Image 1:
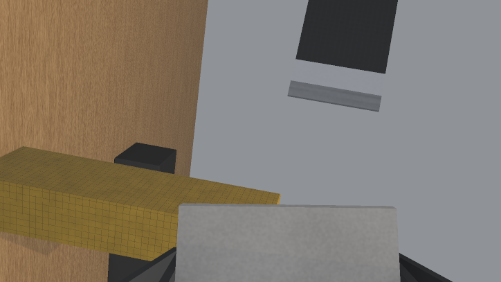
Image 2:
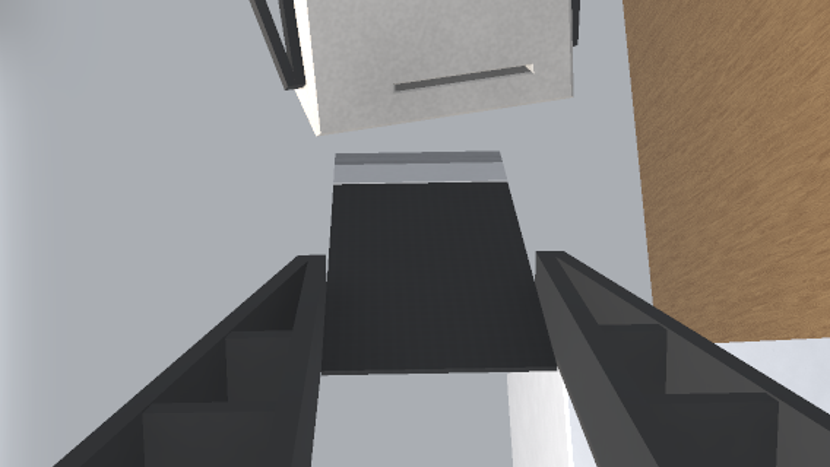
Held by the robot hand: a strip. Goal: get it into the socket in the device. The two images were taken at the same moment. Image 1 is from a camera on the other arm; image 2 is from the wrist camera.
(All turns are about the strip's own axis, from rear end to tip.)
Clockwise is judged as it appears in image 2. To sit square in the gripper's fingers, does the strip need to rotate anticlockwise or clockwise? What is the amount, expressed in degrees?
0°

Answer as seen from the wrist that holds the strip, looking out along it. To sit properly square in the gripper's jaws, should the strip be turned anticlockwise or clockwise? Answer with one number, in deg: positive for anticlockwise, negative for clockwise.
0

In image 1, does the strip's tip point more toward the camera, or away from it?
toward

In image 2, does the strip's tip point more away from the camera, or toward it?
away
